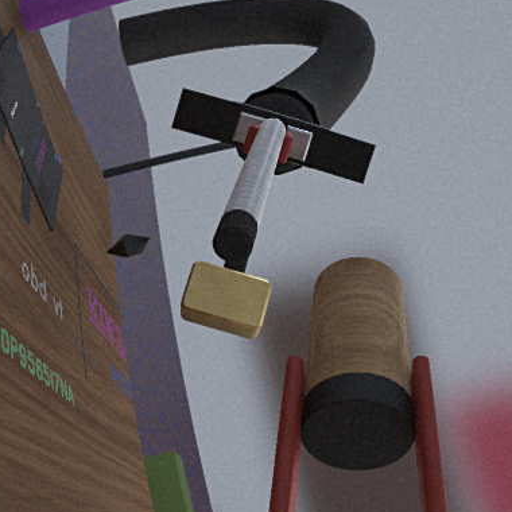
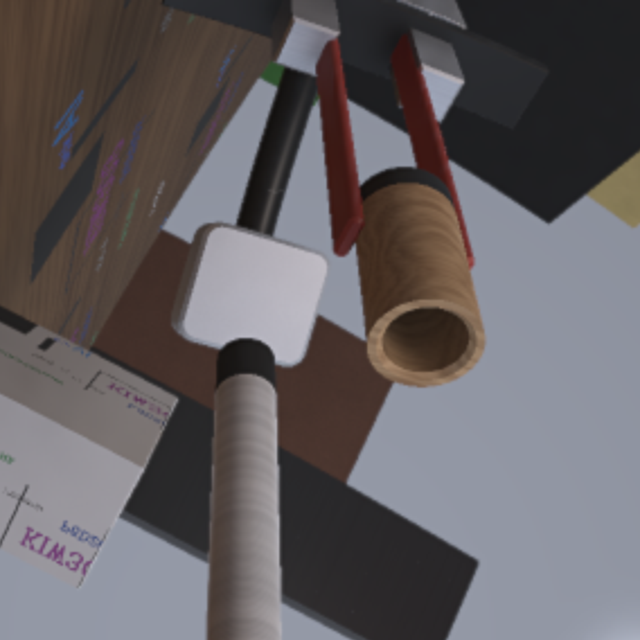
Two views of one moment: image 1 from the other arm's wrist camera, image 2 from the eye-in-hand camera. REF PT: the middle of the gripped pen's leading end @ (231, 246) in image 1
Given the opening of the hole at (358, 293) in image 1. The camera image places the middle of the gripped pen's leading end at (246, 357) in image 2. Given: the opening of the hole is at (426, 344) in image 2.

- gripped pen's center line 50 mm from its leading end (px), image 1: (257, 172)
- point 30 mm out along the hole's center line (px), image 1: (358, 230)
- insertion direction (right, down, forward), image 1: [0.00, 0.60, -0.80]
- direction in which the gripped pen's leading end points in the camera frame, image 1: [0.02, 0.54, -0.84]
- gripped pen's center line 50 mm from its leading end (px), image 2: (244, 573)
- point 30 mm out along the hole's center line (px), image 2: (445, 467)
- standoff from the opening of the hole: 4.9 mm
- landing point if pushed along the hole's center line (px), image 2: (246, 339)
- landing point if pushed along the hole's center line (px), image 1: (228, 257)
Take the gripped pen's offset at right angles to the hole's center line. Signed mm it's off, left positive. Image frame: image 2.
32.5 mm
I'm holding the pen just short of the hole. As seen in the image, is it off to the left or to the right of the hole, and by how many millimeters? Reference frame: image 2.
To the left, 32.5 mm
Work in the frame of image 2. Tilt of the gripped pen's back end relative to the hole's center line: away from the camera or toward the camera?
toward
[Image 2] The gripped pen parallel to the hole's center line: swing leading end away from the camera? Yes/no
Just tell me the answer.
no
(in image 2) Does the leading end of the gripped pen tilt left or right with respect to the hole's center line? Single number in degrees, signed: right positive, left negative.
-1
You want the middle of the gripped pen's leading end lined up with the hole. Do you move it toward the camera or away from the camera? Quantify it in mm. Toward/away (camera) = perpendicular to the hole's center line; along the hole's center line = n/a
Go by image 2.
away, 4.4 mm
